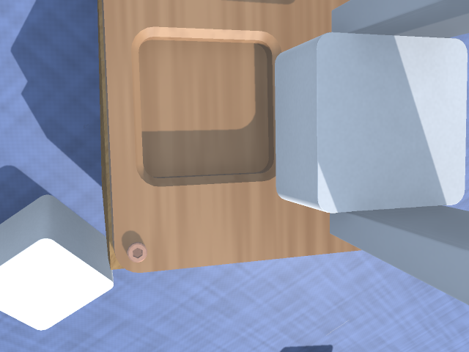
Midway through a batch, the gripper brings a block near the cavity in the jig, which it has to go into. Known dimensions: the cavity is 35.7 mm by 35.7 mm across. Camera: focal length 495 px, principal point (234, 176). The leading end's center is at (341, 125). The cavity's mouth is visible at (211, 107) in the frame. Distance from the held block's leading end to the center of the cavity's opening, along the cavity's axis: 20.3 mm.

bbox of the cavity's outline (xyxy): [138, 34, 277, 179]
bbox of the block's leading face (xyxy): [274, 50, 403, 200]
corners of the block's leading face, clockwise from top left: (274, 50), (403, 55), (402, 193), (276, 200)
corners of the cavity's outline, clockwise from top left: (138, 34), (274, 39), (277, 173), (144, 179)
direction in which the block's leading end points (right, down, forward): [-0.29, -0.07, 0.95]
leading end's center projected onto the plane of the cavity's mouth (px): (305, 127)
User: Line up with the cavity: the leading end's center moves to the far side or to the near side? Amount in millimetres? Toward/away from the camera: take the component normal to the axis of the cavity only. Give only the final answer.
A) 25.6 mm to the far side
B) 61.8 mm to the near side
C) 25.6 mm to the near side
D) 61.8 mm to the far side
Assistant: C
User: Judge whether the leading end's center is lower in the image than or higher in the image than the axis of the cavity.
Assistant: lower
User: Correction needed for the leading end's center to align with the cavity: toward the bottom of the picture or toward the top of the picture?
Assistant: up
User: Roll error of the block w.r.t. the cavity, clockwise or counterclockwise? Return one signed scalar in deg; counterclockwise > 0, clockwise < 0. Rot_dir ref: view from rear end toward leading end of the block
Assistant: 0
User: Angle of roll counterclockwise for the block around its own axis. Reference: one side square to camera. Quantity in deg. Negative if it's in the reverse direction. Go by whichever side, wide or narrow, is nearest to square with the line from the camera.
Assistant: -2
